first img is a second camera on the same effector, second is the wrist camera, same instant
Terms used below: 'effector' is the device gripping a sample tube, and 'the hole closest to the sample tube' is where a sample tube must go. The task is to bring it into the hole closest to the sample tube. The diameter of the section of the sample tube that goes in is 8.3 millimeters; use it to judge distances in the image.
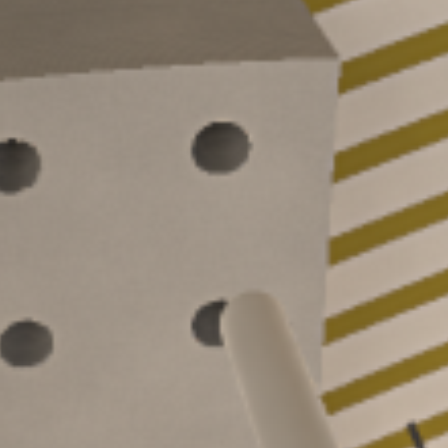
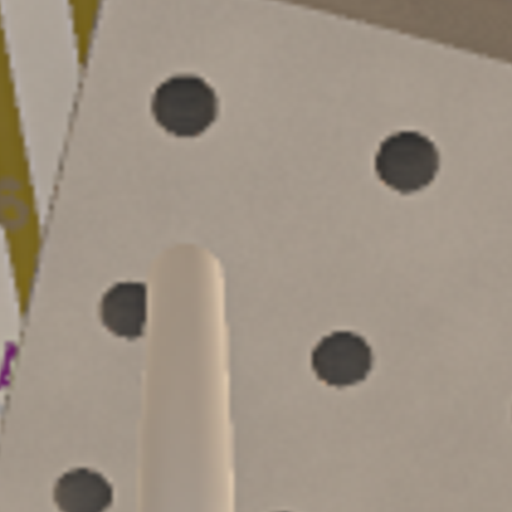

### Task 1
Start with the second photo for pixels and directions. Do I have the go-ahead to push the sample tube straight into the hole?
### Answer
Not yet. Move the sample tube 4.1 mm toward the viewer. Then push it straight in.
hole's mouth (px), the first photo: [221, 148]
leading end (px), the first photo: [250, 317]
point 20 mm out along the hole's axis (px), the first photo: [243, 204]
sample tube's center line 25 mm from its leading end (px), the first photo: [293, 431]
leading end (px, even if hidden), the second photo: [185, 275]
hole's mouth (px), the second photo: [184, 106]
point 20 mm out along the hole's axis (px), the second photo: [184, 154]
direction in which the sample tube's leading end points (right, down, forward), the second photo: [0.00, -0.56, 0.83]
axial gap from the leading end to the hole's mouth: 49.1 mm
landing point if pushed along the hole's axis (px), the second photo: [185, 135]
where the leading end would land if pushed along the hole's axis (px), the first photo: [194, 157]
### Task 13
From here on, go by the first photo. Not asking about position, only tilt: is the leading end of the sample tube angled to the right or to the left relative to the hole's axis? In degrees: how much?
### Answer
0°
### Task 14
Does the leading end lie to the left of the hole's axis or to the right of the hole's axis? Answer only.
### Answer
left
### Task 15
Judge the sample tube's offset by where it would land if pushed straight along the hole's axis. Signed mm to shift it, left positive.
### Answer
-4.1 mm
